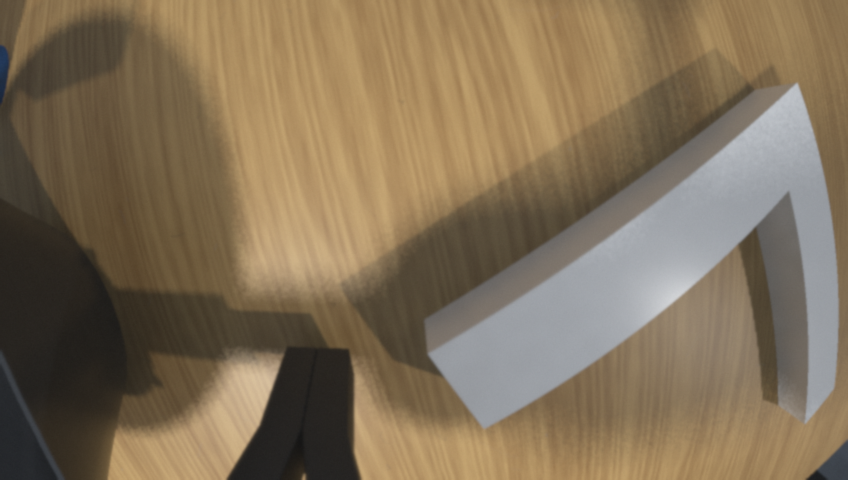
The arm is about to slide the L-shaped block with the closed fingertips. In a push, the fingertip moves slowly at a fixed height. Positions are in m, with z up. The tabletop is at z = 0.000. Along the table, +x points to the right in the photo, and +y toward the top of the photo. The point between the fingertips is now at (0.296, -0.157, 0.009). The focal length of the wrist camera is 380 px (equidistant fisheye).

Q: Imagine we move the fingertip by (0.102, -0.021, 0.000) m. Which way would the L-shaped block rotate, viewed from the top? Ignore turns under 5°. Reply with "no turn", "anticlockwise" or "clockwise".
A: anticlockwise

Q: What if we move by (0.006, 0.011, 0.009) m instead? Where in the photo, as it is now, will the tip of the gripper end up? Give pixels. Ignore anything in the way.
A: (333, 343)
